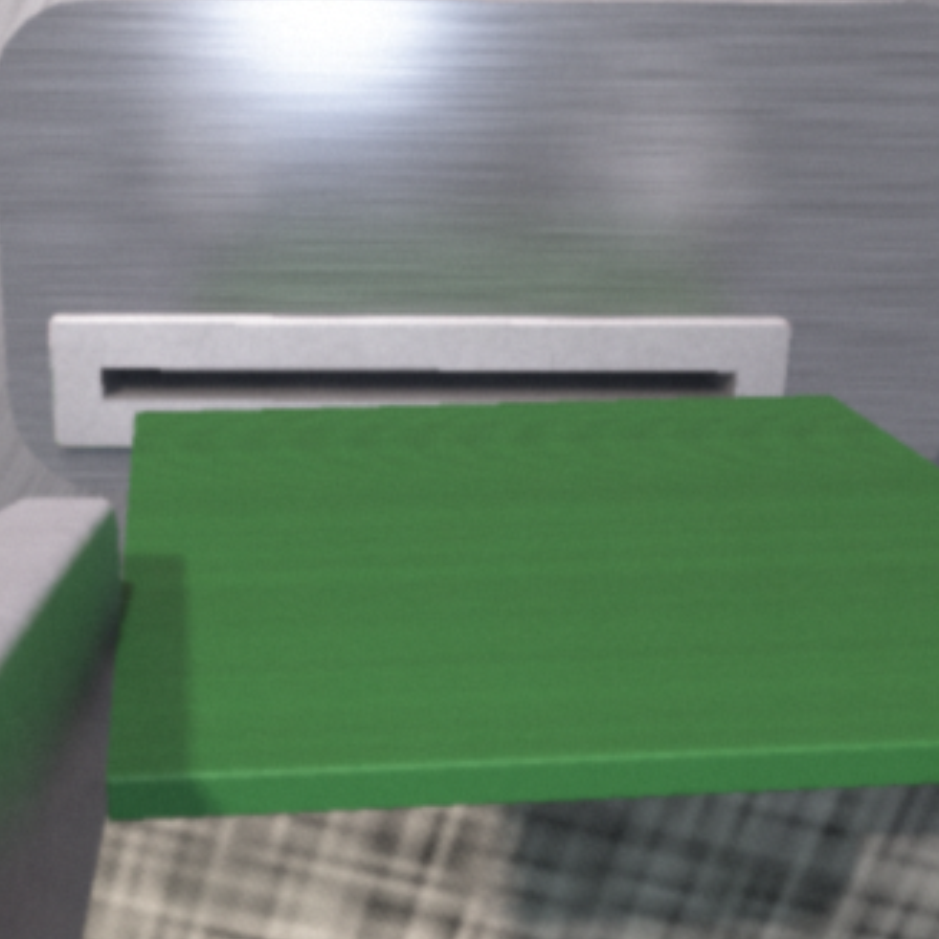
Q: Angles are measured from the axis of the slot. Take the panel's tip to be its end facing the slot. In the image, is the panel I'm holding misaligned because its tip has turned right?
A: No

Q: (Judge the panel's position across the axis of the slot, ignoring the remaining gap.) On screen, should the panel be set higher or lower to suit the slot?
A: lower

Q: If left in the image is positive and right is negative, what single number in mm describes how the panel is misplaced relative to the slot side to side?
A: -5.6 mm

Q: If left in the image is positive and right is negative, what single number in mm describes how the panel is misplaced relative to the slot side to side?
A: -5.6 mm
